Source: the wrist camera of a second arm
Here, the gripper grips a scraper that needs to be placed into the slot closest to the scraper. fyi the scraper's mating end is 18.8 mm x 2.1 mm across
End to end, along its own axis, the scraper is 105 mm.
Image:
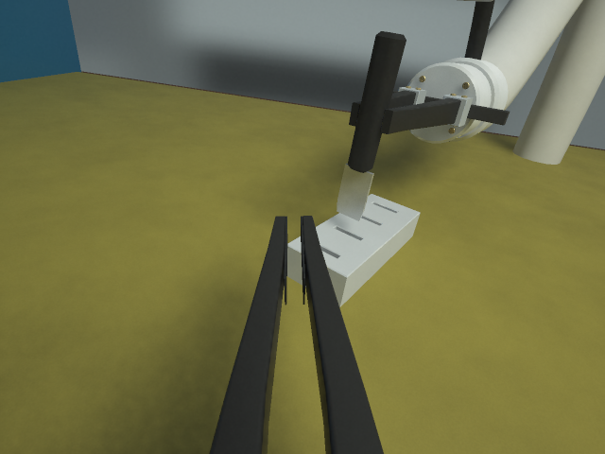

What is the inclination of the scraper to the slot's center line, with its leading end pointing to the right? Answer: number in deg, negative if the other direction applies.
-1
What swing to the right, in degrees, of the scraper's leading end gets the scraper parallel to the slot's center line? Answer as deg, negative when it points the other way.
1
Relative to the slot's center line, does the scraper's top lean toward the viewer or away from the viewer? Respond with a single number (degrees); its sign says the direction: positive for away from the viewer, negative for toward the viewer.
-2
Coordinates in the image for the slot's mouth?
(348, 232)
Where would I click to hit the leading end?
(348, 216)
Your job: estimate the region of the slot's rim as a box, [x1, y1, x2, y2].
[333, 225, 363, 239]
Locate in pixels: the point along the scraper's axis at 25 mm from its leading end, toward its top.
(356, 181)
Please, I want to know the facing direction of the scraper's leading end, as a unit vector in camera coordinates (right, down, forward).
[-0.13, 0.83, 0.54]
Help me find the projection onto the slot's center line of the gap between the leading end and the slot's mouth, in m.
0.012
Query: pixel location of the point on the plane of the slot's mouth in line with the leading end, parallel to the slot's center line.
(344, 231)
